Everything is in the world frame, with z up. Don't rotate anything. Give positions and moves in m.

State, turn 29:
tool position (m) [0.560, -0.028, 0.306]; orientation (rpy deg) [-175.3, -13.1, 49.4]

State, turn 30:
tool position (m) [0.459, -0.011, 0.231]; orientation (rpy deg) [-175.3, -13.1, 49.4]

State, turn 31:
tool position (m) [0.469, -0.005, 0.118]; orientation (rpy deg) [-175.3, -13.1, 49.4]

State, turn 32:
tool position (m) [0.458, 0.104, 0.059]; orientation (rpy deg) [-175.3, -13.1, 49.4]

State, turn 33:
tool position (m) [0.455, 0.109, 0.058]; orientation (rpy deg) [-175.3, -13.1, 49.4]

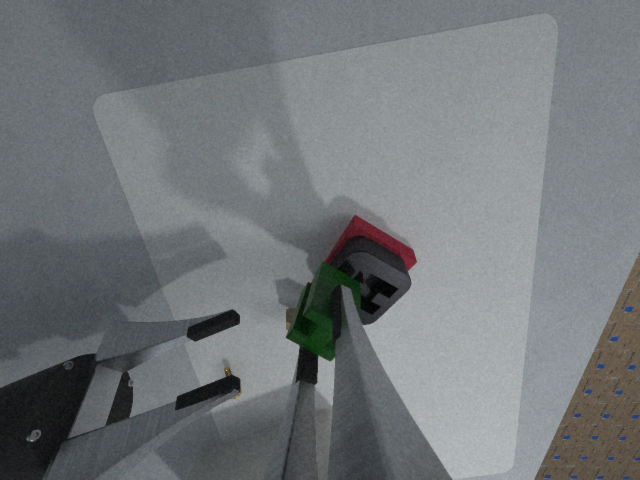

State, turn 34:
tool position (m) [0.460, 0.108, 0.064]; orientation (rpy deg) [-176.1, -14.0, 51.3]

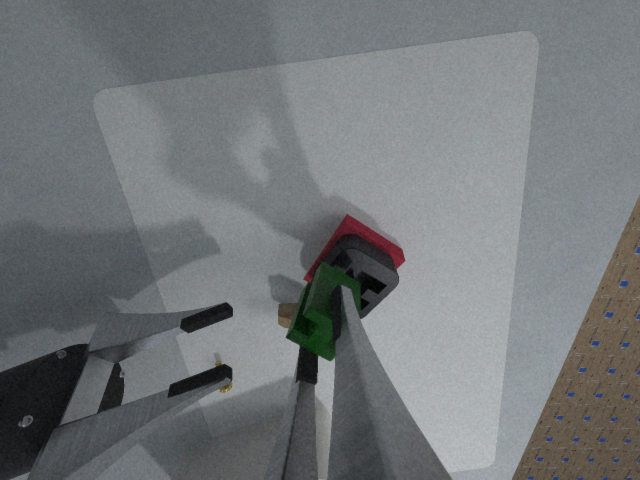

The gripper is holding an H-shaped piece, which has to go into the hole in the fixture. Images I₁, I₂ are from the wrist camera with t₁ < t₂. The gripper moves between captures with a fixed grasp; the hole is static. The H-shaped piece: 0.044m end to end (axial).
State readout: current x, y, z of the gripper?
[0.460, 0.108, 0.064]
